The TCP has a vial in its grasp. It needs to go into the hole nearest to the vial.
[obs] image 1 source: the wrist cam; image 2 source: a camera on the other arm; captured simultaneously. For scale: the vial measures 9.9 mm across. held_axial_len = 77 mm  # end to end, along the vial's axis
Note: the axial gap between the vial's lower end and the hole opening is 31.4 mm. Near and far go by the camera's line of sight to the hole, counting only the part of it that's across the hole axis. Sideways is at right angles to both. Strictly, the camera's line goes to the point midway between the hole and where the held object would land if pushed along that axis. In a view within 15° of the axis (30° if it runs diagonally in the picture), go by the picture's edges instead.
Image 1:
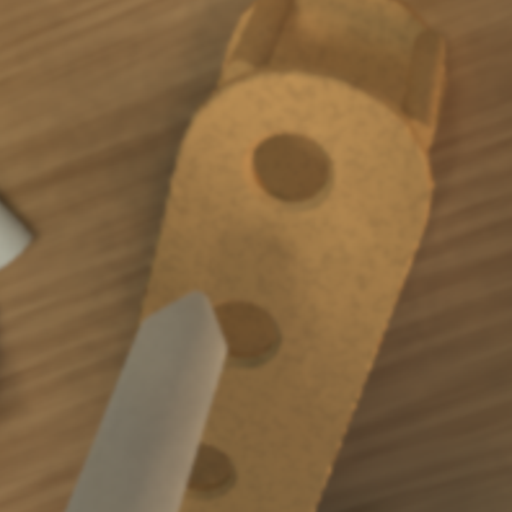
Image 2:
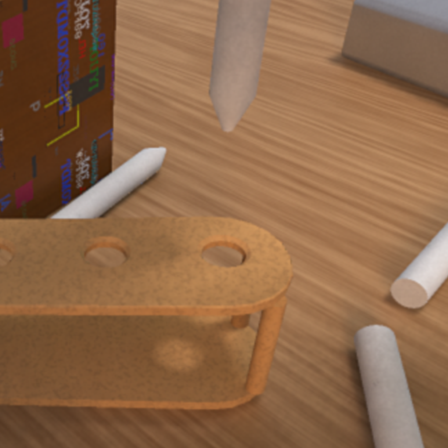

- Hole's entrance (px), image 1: (288, 172)
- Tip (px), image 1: (197, 299)
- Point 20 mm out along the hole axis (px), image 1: (263, 248)
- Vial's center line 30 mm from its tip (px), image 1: (137, 470)
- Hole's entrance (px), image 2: (224, 250)
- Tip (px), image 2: (227, 128)
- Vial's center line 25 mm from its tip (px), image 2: (241, 21)
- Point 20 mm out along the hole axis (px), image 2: (235, 184)
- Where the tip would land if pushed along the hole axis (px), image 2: (211, 237)
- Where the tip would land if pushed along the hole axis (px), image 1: (245, 173)
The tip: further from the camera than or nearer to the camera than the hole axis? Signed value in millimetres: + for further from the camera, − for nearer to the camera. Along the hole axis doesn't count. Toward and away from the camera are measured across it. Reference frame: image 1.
2.5
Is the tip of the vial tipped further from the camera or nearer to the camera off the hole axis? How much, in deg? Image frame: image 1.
Nearer, 1°
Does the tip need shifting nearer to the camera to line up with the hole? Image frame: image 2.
Yes
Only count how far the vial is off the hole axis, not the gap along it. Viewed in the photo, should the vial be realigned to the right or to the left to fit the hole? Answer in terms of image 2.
Right
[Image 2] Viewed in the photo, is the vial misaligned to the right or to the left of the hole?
Left
